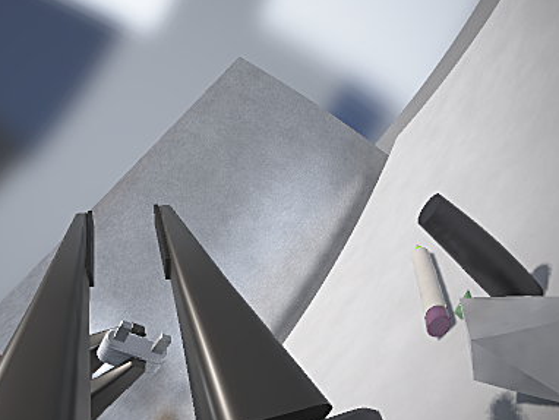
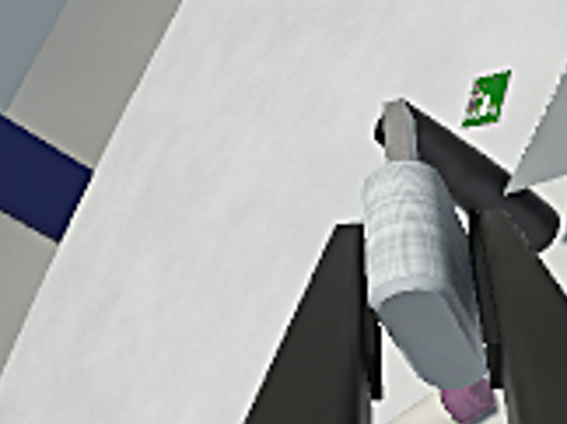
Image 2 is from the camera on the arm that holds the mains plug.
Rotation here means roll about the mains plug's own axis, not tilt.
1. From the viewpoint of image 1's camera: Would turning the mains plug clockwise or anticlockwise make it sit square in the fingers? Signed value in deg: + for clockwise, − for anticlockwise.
-13
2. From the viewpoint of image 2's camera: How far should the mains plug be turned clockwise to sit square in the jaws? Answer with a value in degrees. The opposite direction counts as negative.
13
